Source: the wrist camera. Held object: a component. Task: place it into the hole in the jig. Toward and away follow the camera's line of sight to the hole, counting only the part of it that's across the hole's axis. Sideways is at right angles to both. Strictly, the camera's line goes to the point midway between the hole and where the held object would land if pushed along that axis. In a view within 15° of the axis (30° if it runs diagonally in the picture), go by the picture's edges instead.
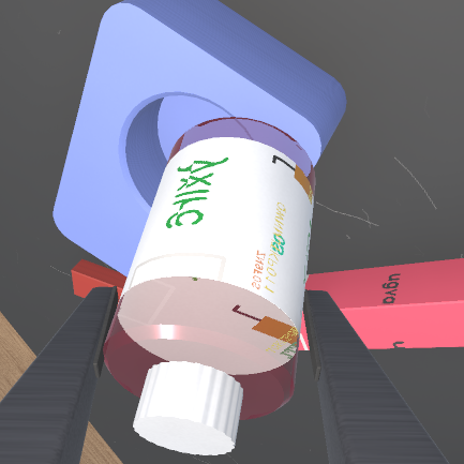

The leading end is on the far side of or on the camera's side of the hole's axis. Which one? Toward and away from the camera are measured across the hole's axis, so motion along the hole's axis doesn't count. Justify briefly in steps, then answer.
Leading end at (241, 174), hole at (189, 173)
Gap along the axis ≈ 12.7 mm
Pushed straight in, it lands at (255, 156)
Its miss has a component of 56.5 px towards the camera
Scale that way ≈ 2.54 px/mm
Offset = 56.5 / 2.54 = 22.2 mm
So: camera's side

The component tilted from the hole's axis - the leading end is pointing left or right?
left

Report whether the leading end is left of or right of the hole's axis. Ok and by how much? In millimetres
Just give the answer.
right, 12.8 mm

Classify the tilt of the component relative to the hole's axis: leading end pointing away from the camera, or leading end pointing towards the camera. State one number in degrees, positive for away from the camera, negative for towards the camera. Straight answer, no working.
-5
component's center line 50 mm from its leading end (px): (210, 315)
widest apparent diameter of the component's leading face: 133 px
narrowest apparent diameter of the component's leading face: 99 px
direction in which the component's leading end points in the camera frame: [0.18, -0.80, 0.57]
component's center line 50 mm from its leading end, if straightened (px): (166, 273)
